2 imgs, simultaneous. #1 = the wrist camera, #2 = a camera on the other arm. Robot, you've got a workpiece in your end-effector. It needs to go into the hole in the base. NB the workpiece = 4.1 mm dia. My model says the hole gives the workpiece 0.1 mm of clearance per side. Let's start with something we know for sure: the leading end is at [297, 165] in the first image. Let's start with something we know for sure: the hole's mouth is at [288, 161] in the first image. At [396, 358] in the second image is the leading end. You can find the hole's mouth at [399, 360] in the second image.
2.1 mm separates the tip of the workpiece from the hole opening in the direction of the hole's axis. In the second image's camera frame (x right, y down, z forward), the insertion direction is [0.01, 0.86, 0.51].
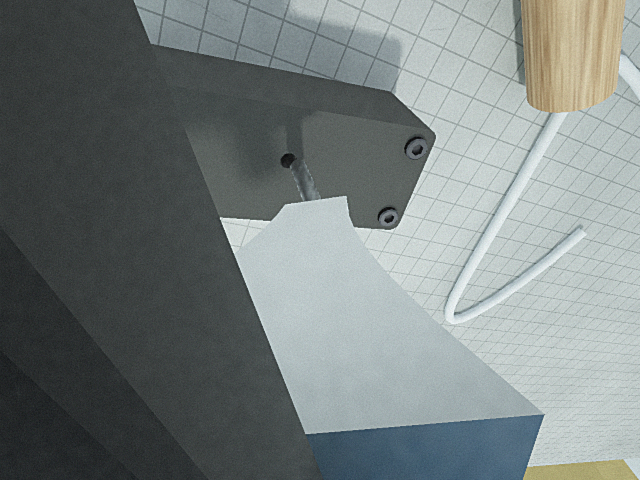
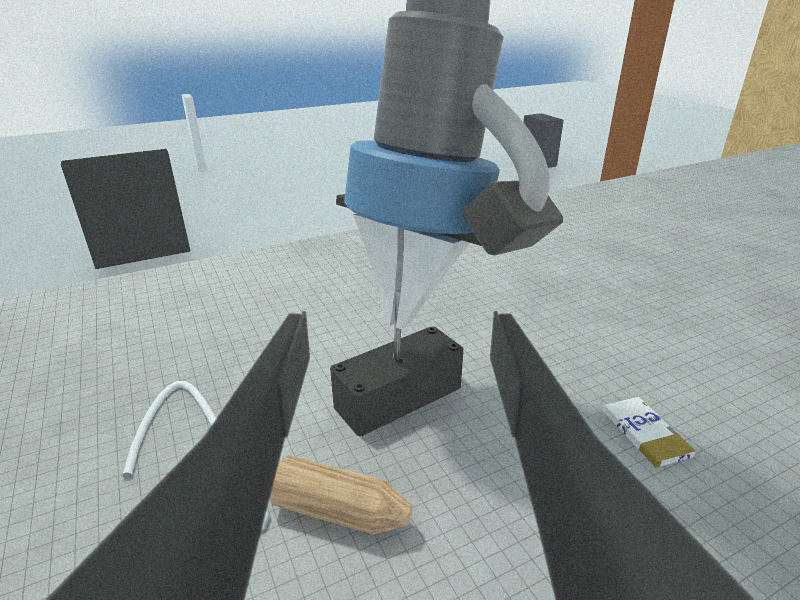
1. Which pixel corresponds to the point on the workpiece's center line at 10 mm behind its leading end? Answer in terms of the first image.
[305, 183]
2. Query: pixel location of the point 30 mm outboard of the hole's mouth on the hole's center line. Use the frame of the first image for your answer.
[312, 227]
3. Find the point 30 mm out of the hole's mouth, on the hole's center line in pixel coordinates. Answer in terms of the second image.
[399, 320]
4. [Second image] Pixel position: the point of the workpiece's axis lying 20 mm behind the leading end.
[397, 332]
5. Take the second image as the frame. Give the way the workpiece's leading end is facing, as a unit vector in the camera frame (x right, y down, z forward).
[-0.03, 0.85, 0.53]
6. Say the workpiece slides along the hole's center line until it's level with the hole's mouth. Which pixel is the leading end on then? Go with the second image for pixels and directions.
[396, 361]
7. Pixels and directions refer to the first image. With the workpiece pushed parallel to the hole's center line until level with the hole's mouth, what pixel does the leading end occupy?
[296, 161]
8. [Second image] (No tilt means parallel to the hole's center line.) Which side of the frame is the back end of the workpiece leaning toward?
Right
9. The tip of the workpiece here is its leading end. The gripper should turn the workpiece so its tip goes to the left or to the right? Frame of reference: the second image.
So the tip goes to the right.
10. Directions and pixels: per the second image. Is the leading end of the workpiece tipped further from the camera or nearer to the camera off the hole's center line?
Further
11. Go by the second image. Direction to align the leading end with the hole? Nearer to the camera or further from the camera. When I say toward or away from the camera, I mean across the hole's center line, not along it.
Further
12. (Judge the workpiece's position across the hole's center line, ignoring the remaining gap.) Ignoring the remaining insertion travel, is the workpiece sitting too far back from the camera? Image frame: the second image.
No.
